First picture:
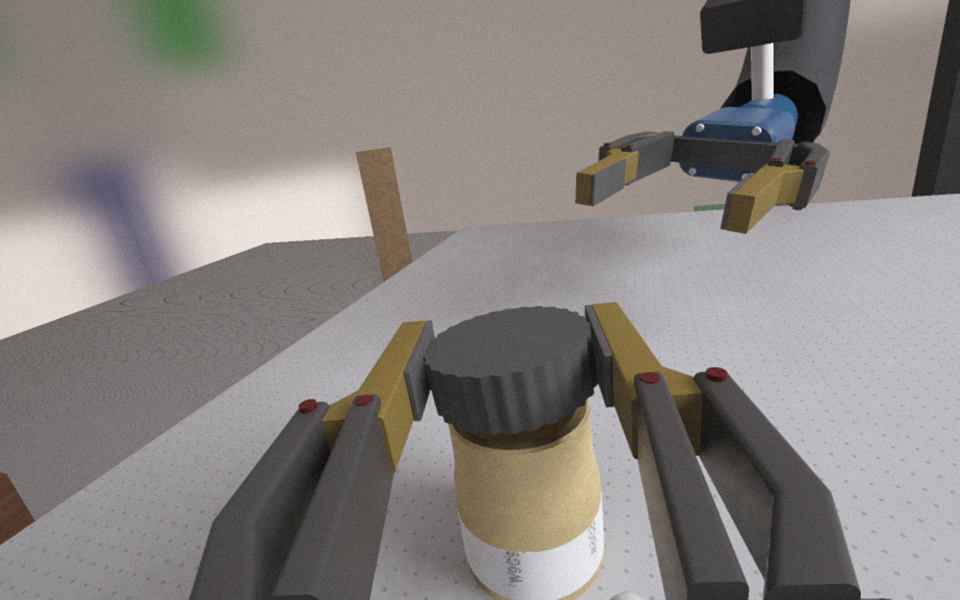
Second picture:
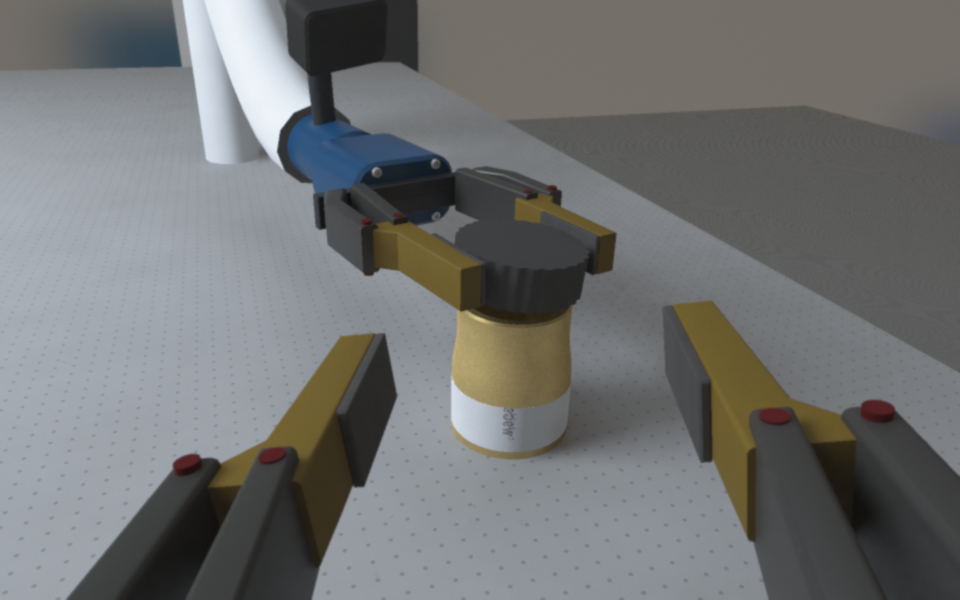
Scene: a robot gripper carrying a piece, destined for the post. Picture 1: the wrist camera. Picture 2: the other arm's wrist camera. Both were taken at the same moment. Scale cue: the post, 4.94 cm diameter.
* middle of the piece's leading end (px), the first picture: (514, 386)
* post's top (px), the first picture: (517, 405)
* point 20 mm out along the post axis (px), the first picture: (510, 354)
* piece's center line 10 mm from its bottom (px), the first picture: (509, 360)
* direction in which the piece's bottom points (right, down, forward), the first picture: [0.20, 0.94, 0.29]
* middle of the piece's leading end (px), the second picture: (516, 283)
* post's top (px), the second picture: (515, 299)
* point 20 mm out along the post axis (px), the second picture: (517, 256)
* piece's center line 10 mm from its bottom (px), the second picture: (519, 261)
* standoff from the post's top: 8 mm
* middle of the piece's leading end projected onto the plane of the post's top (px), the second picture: (515, 299)
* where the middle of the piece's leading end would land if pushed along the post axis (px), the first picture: (517, 404)

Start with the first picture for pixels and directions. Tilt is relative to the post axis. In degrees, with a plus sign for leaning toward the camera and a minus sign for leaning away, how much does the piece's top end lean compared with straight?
-3°
